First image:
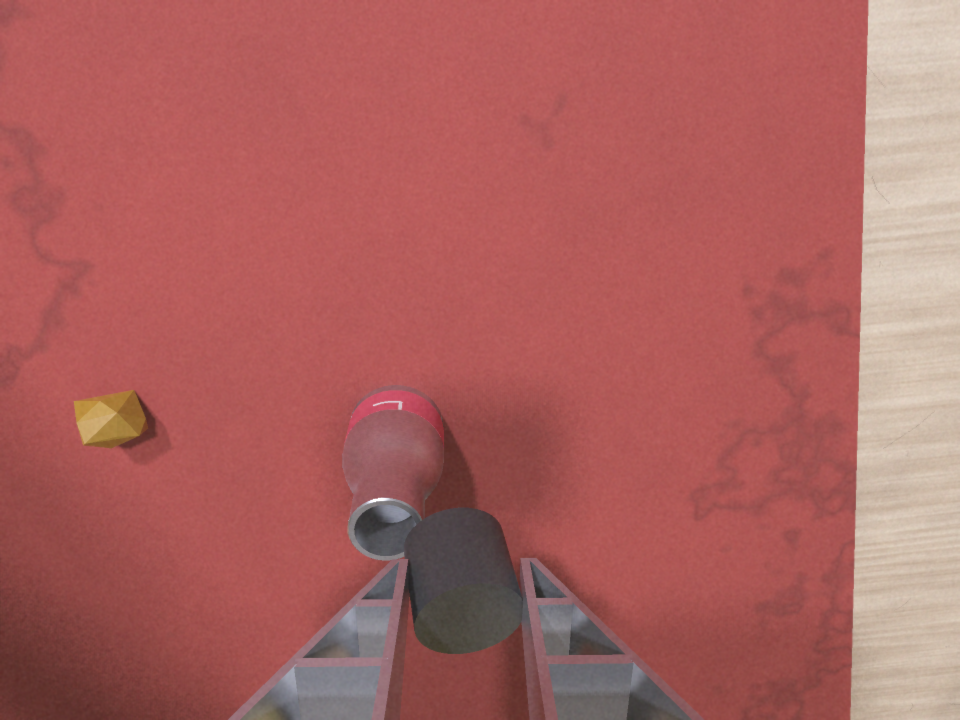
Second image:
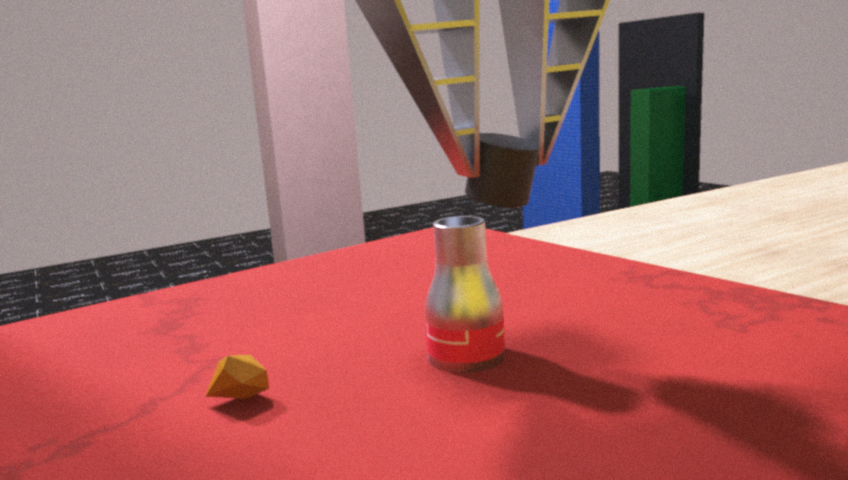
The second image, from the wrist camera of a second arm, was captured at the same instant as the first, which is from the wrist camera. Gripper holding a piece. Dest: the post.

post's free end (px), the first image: (385, 531)
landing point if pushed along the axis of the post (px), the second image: (497, 214)
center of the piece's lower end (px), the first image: (453, 542)
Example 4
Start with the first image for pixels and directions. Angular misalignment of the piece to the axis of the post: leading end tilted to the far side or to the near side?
near side
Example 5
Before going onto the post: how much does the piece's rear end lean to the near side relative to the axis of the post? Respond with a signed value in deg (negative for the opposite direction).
-11
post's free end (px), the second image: (459, 221)
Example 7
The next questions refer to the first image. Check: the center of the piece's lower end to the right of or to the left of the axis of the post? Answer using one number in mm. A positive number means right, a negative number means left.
17
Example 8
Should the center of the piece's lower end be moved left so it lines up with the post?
yes
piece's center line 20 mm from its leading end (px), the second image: (506, 146)
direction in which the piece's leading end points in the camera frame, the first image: [-0.19, -0.56, 0.81]
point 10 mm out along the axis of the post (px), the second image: (457, 194)
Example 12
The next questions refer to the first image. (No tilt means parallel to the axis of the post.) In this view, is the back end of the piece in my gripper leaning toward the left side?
No
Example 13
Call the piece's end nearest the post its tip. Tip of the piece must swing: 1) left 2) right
2
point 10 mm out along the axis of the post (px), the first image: (383, 557)
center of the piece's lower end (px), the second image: (496, 197)
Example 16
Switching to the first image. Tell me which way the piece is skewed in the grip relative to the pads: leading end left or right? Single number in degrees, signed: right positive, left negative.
-10
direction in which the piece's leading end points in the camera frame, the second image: [-0.14, 0.93, 0.35]
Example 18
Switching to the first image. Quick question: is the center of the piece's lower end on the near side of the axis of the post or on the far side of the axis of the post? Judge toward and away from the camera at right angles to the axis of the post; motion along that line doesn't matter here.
near side
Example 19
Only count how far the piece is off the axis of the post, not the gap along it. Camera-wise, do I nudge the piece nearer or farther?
farther
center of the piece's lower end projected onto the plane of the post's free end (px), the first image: (453, 525)
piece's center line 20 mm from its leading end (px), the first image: (468, 612)
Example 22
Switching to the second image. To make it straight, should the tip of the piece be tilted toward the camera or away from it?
The tip should be tilted 6° toward the camera.
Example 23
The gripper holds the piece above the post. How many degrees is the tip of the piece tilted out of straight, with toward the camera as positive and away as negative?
-6°
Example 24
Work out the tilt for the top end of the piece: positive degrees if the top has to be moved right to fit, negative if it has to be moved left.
-12°
